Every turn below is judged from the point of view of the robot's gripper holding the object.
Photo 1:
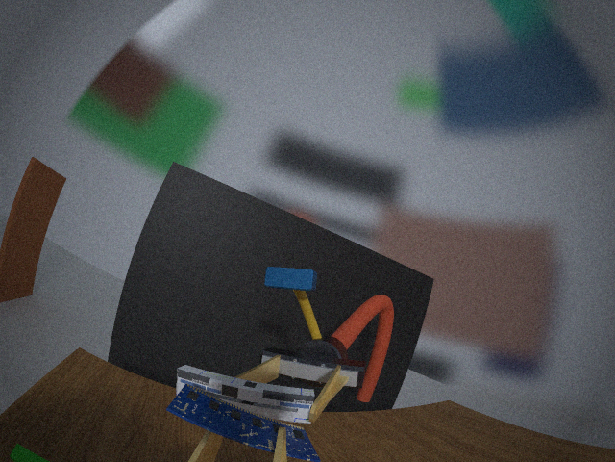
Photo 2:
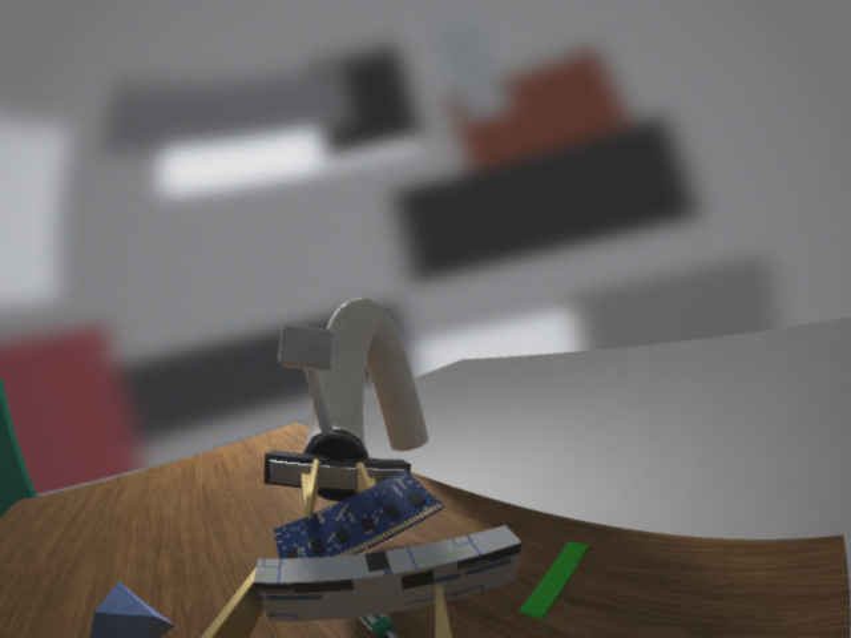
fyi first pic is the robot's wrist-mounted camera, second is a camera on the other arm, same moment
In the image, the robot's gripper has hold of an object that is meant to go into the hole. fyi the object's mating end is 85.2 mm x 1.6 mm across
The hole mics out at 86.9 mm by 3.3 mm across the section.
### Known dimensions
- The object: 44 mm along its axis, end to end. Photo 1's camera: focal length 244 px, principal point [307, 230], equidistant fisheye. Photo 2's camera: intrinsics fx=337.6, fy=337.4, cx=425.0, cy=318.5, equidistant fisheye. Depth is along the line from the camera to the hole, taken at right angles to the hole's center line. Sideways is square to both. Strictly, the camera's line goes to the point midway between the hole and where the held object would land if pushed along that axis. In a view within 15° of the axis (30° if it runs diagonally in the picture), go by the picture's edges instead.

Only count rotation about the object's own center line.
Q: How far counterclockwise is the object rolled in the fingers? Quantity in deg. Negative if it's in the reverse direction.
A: -25

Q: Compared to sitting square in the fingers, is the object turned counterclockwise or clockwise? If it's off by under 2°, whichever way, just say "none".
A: Clockwise
